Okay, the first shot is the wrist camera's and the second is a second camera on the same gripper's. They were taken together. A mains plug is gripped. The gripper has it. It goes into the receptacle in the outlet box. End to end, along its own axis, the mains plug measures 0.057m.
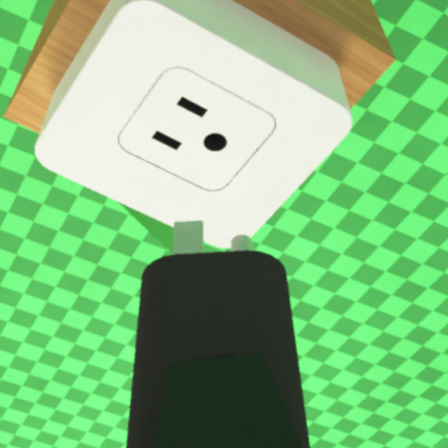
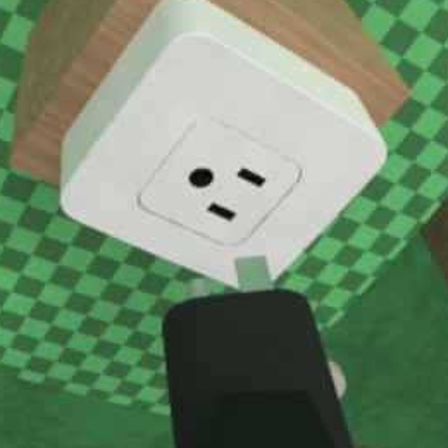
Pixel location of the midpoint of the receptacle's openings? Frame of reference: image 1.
(196, 132)
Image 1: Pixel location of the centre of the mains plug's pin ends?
(214, 242)
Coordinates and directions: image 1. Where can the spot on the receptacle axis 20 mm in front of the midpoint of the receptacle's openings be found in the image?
(194, 183)
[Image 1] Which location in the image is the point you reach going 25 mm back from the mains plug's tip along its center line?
(217, 338)
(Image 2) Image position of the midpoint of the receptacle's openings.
(220, 187)
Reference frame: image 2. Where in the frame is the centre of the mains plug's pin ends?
(224, 282)
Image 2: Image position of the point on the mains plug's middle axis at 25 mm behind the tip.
(243, 376)
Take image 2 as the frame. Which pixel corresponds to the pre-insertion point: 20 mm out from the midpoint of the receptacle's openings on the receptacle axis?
(233, 240)
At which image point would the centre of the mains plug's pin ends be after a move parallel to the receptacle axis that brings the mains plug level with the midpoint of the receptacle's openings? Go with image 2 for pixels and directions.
(201, 179)
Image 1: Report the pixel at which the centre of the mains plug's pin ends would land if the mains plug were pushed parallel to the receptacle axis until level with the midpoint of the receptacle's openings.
(214, 141)
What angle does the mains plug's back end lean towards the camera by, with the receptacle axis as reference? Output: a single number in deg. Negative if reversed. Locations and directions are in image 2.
0
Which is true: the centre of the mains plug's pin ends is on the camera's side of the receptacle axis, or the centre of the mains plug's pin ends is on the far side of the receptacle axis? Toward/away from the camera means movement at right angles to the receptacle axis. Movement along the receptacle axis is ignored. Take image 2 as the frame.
Camera's side
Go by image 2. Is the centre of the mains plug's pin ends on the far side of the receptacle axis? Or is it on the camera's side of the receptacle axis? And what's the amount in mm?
Camera's side, 3.9 mm
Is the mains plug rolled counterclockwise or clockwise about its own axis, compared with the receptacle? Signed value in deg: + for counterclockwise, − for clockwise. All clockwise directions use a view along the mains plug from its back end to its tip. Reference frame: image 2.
37
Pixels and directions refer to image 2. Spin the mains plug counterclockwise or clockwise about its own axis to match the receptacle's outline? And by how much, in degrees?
Clockwise, 37 degrees
